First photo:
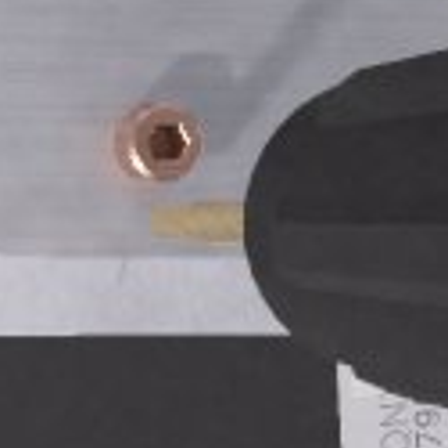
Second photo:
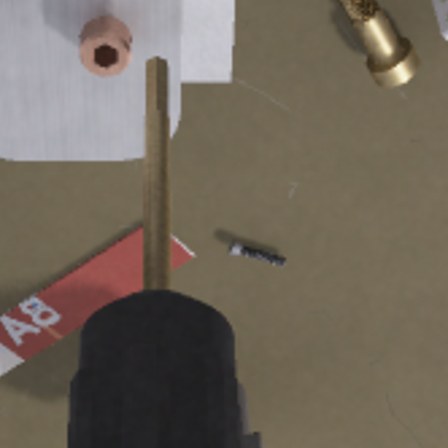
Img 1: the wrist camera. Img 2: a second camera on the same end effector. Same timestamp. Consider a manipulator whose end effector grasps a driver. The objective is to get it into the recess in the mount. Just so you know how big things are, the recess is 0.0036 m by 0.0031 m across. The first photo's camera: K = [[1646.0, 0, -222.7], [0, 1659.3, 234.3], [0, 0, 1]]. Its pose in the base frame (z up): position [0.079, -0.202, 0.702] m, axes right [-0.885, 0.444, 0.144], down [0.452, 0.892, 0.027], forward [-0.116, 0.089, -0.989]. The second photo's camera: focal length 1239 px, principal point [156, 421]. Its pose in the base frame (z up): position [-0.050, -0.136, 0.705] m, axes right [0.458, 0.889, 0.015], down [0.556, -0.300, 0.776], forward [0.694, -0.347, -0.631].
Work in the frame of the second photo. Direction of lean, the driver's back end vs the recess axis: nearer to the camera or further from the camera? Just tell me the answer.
Further
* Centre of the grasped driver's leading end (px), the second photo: [157, 64]

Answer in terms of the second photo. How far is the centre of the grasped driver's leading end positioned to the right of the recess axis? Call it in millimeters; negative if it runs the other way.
7
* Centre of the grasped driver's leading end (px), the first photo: [166, 221]

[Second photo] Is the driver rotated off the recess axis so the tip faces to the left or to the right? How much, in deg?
Right, 1°
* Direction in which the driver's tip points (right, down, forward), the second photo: [0.00, -0.83, 0.55]
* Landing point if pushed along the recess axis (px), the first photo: [161, 221]
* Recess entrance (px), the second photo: [105, 56]
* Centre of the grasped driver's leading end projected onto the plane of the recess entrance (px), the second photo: [156, 59]
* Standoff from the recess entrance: 1 mm
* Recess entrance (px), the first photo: [167, 142]
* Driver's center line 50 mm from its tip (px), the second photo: [157, 386]
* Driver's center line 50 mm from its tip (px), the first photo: [433, 224]
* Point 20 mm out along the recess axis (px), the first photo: [273, 135]
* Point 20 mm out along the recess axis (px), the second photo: [103, 157]

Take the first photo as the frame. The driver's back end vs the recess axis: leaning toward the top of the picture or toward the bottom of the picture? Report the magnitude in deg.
Up, 1°
